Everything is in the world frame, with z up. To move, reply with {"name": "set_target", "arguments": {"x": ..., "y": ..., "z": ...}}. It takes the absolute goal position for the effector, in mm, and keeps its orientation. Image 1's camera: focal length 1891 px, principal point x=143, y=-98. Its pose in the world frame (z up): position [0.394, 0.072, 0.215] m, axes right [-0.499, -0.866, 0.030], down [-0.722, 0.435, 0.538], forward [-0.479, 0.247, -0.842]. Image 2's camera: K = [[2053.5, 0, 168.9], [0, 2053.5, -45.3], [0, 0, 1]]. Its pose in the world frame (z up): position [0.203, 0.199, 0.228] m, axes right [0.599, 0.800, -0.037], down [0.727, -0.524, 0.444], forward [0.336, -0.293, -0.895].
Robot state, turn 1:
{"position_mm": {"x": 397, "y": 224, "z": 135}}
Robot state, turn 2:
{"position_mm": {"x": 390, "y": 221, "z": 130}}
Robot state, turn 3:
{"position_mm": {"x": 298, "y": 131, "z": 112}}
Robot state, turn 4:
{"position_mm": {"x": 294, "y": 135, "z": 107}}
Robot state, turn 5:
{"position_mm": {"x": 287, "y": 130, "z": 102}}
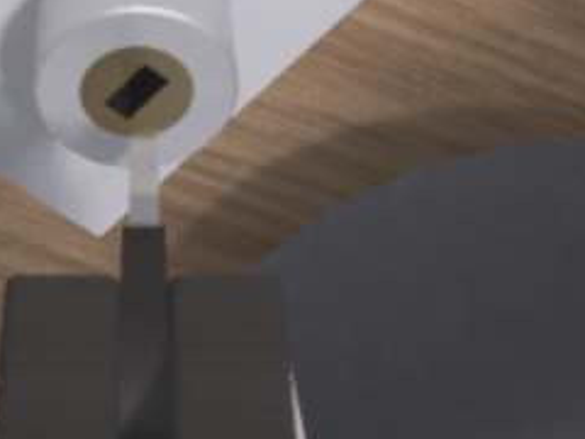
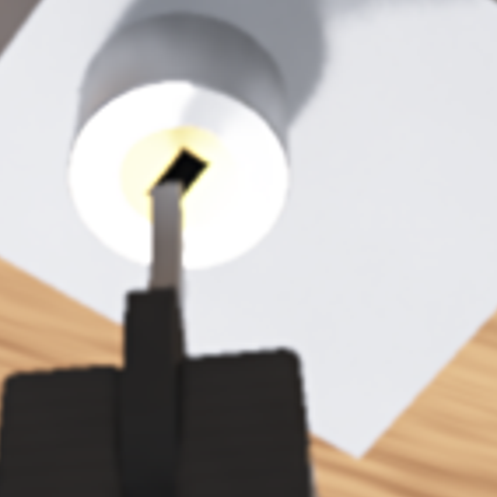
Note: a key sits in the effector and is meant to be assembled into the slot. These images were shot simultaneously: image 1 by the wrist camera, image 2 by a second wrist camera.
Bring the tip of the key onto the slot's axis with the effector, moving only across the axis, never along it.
{"name": "set_target", "arguments": {"x": 289, "y": 130, "z": 102}}
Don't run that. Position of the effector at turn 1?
{"x": 397, "y": 224, "z": 135}
